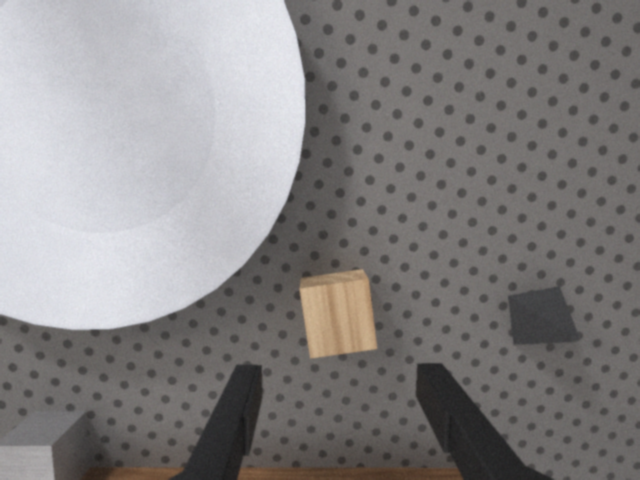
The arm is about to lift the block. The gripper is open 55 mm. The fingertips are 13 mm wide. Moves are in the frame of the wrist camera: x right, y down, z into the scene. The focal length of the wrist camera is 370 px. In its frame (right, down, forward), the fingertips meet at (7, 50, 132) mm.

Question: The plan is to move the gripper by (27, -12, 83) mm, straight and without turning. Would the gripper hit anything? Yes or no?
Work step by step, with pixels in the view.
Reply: Path of the gripper's tip: (339, 380) to (379, 306)
Height above the table: 96 mm to 13 mm
After 77 mm, a finger hits the block at (325, 322).
Answer: Yes
